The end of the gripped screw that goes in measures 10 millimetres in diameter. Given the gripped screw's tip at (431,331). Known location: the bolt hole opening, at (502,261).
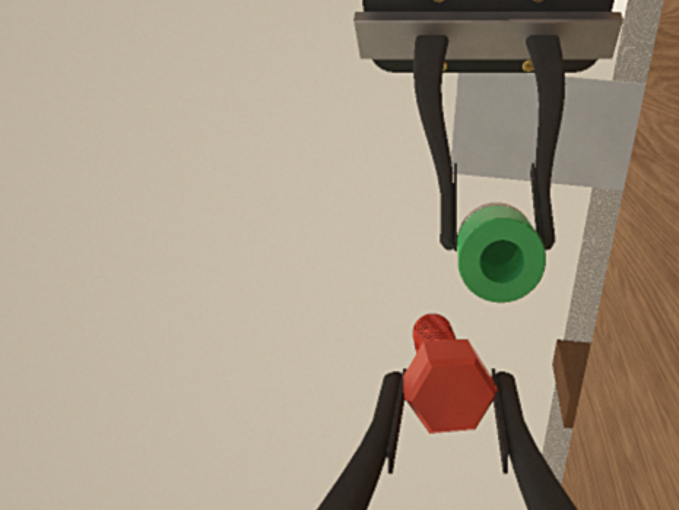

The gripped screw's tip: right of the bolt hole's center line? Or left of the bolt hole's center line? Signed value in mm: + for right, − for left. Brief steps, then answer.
Tip at (431,331), bolt hole at (502,261)
Gap along the axis ≈ 6.3 mm
Pushed straight in, it lands at (432,321)
Its miss has a component of 73.6 px left
Scale that way ≈ 3.96 px/mm
Offset = 73.6 / 3.96 = 18.6 mm
=> -18.6

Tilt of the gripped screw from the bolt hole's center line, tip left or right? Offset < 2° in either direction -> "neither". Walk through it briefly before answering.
Tip at (431,331)
30 mm back along its center line: (450,389)
If it were straight, that would be at (426,391)
The difference has a component of 24.3 px right
At about 5.14 px/mm, that's 24.3 / 5.14 = 4.7 mm
Its tail end leans asin(4.7 / 30) = 9° that way, so its tip points left
=> Left

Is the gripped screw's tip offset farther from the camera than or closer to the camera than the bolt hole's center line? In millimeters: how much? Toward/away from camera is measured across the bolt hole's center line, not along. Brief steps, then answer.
Tip at (431,331), bolt hole at (502,261)
Gap along the axis ≈ 6.3 mm
Pushed straight in, it lands at (432,321)
Its miss has a component of 54.4 px farther from the camera
Scale that way ≈ 3.75 px/mm
Offset = 54.4 / 3.75 = 14.5 mm
=> Farther, 14.5 mm

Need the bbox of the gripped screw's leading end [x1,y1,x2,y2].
[412, 312, 450, 348]

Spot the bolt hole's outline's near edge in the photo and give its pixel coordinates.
(500,239)

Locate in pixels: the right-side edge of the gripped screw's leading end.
(450,328)

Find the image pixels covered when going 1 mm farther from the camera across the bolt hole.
3.9

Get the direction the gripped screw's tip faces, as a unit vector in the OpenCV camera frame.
[-0.16, -0.29, 0.94]

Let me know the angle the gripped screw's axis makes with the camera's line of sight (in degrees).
23°

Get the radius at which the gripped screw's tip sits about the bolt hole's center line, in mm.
23.6 mm
